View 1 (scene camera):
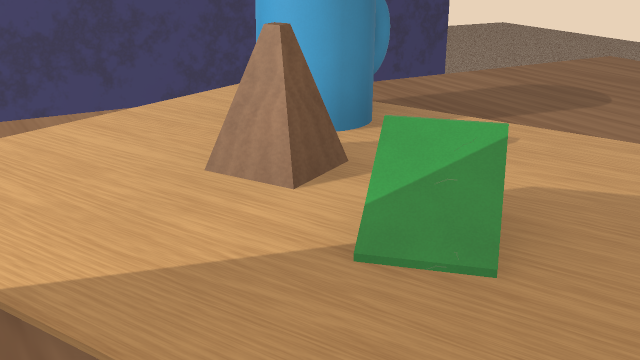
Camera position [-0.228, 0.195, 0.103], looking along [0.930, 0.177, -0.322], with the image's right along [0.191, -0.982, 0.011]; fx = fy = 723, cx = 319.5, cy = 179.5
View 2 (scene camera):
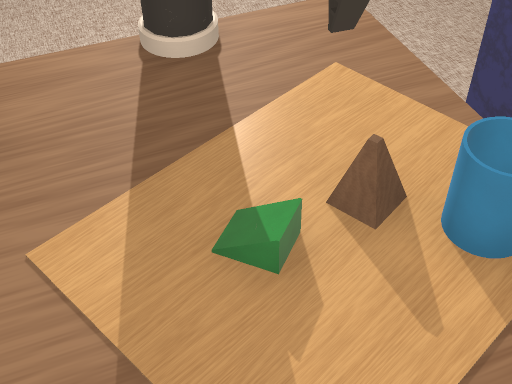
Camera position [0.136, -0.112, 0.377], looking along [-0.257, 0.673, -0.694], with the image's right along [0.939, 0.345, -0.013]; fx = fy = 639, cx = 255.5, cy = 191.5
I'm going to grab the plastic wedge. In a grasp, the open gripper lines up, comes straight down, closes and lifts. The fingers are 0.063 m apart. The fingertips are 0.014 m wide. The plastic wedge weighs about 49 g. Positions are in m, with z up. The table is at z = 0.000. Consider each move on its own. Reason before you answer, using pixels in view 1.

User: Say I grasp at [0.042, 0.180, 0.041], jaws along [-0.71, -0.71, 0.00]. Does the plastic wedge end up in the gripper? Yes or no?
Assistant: Open fingertips: [438, 98] and [567, 133]
Their height above the table: 0.041 m
Way in: clear.
Between the pads: nothing. They close 0.004 m short of it.
Answer: No

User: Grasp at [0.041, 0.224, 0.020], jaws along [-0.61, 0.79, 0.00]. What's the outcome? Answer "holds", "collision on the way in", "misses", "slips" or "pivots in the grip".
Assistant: Open fingertips: [304, 171] and [443, 151]
Their height above the table: 0.020 m
Way in: clear.
The fingers overlap it by 0.017 m from their tips.
They meet a corner or a slope.
That's too steep for friction to hold.
Answer: slips
